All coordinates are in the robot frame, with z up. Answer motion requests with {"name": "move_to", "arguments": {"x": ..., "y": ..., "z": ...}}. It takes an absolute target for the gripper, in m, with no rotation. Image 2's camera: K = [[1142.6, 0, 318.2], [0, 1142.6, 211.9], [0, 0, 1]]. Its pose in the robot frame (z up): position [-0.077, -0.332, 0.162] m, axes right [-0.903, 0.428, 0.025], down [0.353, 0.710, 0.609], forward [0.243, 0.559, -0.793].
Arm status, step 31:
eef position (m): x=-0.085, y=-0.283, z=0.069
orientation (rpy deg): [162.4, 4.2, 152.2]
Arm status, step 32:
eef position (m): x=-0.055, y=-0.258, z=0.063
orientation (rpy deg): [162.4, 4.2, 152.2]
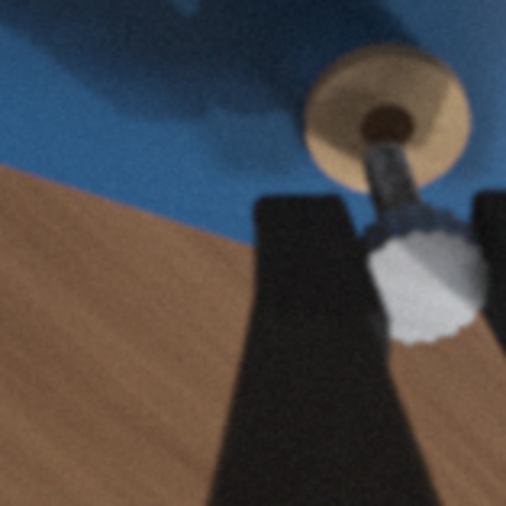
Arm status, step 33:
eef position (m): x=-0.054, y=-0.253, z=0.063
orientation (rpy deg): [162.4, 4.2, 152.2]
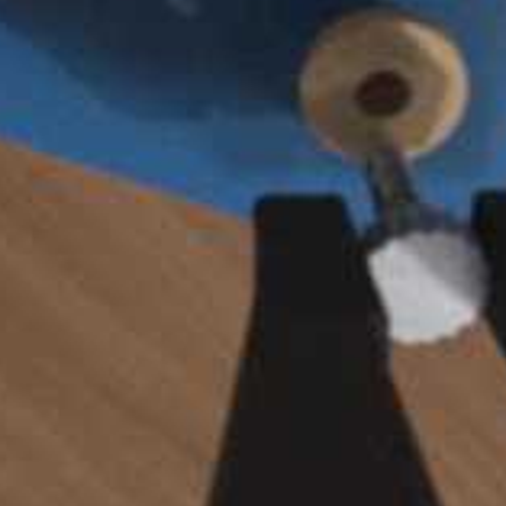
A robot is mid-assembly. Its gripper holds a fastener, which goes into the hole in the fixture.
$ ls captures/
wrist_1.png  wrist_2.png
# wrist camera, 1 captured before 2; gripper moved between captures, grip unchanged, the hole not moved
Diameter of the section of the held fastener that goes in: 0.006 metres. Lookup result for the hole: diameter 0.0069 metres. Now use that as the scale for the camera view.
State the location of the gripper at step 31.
x=-0.085, y=-0.283, z=0.069
